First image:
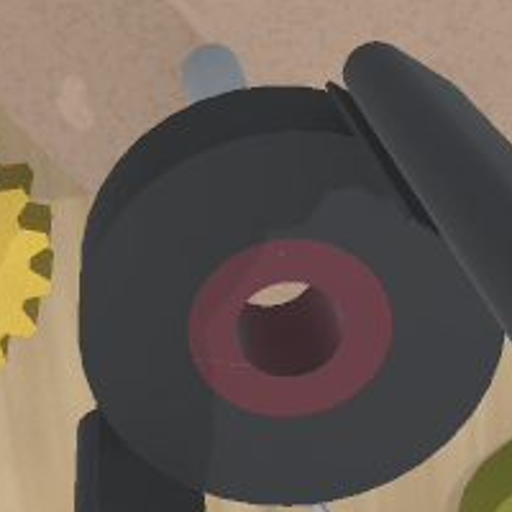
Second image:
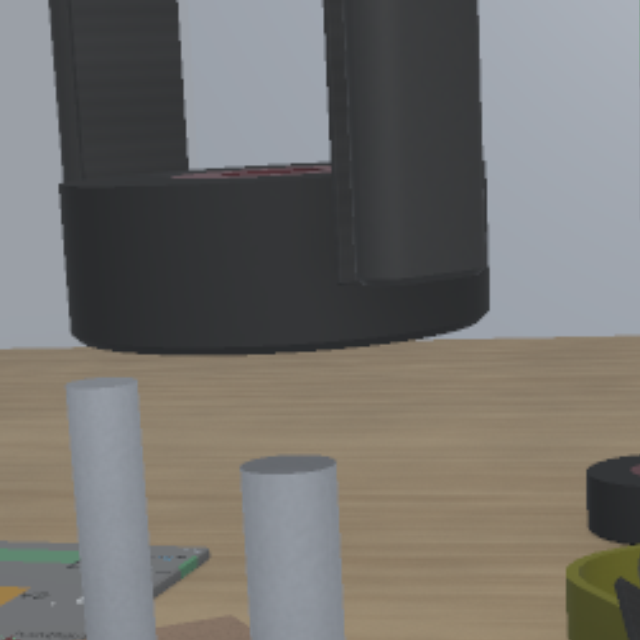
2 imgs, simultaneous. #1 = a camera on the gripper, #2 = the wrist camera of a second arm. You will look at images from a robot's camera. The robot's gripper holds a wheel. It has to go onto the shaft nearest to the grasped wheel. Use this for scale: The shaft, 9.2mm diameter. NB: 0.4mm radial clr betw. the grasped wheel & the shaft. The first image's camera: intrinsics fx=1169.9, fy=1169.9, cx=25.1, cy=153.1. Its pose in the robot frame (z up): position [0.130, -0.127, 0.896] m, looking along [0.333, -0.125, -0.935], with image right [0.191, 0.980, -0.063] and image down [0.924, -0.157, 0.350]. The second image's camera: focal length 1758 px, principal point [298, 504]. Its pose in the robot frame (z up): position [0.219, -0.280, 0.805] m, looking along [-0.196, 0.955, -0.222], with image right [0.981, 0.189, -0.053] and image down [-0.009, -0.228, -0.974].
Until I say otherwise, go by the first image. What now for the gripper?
It's lined up and straight, so push it straight on.
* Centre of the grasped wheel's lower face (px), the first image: [268, 263]
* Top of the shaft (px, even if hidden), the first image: [253, 212]
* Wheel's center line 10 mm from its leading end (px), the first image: [282, 308]
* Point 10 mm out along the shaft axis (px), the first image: [264, 249]
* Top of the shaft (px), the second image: [288, 464]
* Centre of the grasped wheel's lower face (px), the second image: [280, 325]
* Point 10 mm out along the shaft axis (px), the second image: [282, 360]
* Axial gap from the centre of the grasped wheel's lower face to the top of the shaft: 13.3 mm
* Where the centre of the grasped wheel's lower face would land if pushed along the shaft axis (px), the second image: [288, 464]
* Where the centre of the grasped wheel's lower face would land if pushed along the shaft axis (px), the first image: [253, 212]
